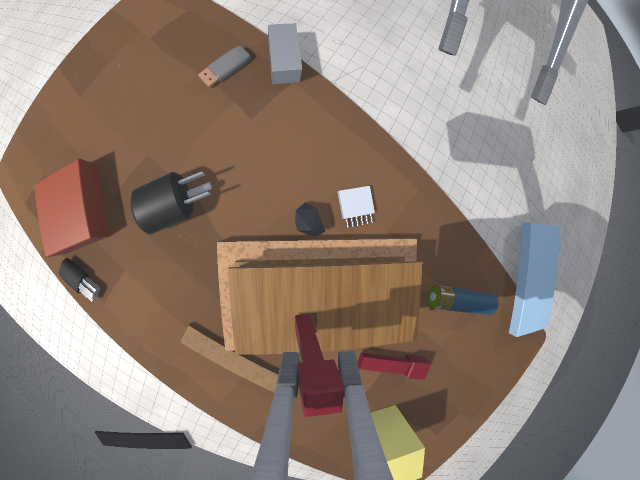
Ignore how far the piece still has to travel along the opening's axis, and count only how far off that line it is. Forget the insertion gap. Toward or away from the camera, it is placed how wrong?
Too much toward the camera
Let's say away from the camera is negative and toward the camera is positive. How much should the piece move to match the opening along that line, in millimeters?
-1.7 mm
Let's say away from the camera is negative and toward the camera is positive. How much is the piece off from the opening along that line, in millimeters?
+1.7 mm
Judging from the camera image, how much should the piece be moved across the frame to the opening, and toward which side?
3.5 mm toward the right
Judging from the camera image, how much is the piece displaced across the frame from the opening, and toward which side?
3.5 mm toward the left
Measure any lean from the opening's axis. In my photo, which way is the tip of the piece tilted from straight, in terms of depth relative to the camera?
Toward the camera
